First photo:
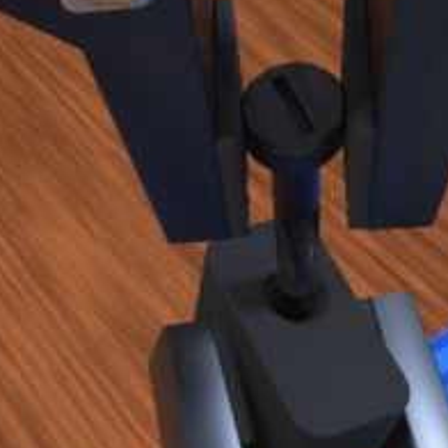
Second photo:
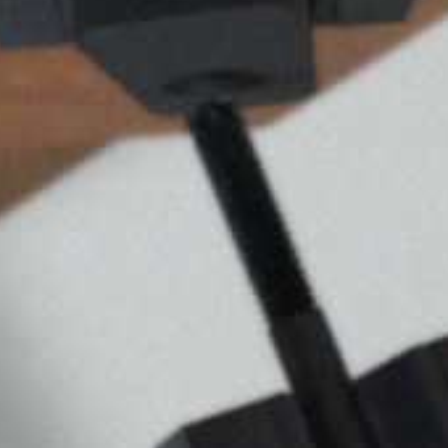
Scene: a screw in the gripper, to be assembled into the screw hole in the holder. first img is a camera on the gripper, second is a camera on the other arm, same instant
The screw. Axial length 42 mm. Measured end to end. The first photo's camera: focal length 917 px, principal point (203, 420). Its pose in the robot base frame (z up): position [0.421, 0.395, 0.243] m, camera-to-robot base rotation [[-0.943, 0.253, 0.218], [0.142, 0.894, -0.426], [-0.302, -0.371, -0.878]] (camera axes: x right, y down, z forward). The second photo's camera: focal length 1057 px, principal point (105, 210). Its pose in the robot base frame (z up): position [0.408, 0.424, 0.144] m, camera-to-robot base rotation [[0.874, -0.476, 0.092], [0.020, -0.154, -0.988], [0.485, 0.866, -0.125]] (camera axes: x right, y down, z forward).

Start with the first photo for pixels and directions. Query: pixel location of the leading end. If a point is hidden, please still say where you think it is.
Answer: (298, 277)

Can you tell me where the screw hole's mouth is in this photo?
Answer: (295, 295)

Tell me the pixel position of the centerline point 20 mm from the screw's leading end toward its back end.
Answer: (296, 211)

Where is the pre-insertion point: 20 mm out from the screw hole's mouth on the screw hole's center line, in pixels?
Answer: (326, 204)

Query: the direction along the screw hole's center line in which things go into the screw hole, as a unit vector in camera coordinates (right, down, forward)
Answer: [-0.11, 0.47, 0.87]

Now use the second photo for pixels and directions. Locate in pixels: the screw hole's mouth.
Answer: (213, 83)

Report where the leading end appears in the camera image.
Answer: (210, 109)

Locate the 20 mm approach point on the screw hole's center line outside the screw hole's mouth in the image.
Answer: (231, 285)

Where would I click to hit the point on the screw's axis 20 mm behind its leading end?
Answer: (284, 294)

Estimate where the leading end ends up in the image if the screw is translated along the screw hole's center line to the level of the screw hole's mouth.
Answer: (208, 88)

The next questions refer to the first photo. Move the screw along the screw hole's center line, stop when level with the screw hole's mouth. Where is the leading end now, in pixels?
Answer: (295, 286)

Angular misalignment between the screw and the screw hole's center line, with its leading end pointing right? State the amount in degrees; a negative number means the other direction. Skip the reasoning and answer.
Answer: +8

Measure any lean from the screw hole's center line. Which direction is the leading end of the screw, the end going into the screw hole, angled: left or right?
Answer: right

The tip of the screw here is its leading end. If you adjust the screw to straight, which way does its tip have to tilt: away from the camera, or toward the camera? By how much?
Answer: Toward the camera, 16 degrees

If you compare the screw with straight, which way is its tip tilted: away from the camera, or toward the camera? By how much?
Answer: Away from the camera, 16 degrees

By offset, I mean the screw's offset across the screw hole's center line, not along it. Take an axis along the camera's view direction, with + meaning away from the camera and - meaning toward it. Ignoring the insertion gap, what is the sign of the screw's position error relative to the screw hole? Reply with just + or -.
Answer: +

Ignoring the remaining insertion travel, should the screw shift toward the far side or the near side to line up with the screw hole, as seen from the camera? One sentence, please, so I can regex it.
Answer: It should shift toward the near side.

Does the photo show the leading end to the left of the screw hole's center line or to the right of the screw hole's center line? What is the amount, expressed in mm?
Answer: 0 mm
